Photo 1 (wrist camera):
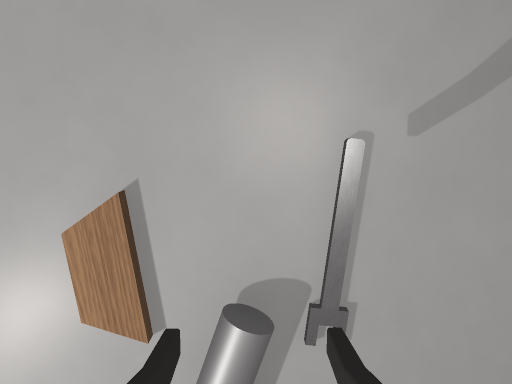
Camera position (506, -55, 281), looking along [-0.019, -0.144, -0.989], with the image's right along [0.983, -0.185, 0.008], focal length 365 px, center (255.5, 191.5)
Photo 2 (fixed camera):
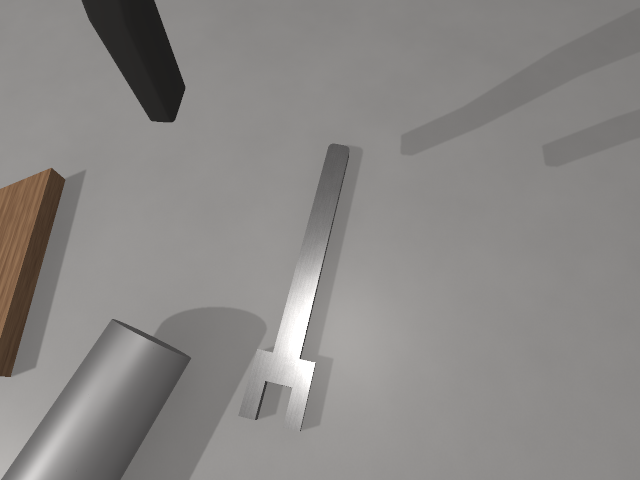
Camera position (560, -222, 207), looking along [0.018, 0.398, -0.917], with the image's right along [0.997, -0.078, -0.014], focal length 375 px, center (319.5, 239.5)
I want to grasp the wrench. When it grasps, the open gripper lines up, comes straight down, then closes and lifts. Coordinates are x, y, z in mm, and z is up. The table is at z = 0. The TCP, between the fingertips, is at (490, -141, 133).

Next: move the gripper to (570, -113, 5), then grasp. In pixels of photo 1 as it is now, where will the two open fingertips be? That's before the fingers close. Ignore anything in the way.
(306, 198) and (389, 198)

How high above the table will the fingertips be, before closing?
5 mm

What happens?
It's held firmly, and lifts cleanly.

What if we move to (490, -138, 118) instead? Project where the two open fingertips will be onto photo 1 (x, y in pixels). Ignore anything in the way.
(184, 318) and (319, 317)

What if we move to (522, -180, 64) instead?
(263, 328) and (364, 328)

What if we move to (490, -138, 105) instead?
(189, 306) and (315, 305)

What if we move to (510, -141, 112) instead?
(228, 311) and (358, 310)

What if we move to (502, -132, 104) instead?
(210, 289) and (336, 289)

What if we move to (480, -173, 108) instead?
(183, 375) and (307, 374)
